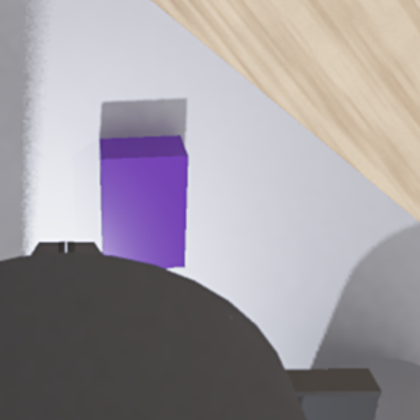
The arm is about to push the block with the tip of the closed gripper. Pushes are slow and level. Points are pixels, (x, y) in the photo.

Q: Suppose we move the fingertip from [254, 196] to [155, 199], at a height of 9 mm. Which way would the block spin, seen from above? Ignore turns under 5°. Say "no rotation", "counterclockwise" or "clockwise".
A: no rotation
